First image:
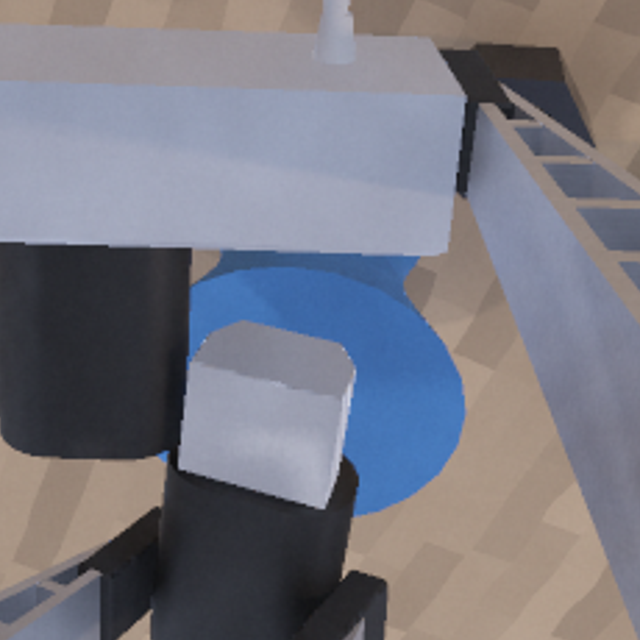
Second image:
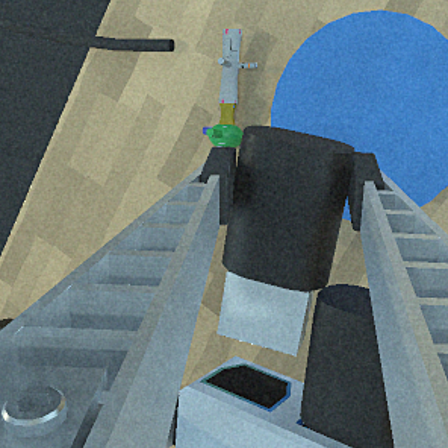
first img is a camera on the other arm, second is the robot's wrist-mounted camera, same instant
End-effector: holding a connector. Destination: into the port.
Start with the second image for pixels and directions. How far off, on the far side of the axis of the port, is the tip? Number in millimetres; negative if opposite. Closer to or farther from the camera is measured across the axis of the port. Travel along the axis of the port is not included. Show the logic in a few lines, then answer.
The second image: tip at (263, 333), port at (251, 384)
The first image: tip at (279, 354), port at (322, 212)
Let g be the gap along the axis, d the offset away from the second image's camera, and s the offset to the right in the second image
s ≈ 1.9 mm
In the second image it looks 13.5 mm out along the axis: 0.86 g + 0.5 d = 13.5
In the first image it looks 20.1 mm out along the axis: 0.92 g - 0.36 d - 0.16 s = 20.1
Solving: g = 19.6 mm, d = -6.7 mm
Answer: -6.7
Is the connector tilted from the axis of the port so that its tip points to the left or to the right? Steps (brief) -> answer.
Tip at (263, 333)
50 mm back along its center line: (297, 149)
If it were straight, that would be at (284, 146)
The difference has a component of 13.2 px to the right
At about 4.13 px/mm, that's 13.2 / 4.13 = 3.2 mm
Its rear end leans asin(3.2 / 50) = 4° that way, so its tip points to the left
Answer: Left
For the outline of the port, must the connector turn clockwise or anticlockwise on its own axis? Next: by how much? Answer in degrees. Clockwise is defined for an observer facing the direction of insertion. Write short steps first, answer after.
Across its tip, its midline runs from (226, 322) to (302, 343)
Matched to the port, that would run from (231, 318) to (298, 348)
So it's rolled about 17° anticlockwise
Answer: 17 deg clockwise
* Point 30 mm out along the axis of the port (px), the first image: (307, 401)
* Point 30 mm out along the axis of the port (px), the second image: (261, 286)
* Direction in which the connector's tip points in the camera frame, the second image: [-0.17, 0.93, 0.34]
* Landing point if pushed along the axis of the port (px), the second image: (256, 397)
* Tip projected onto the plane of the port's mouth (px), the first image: (287, 226)
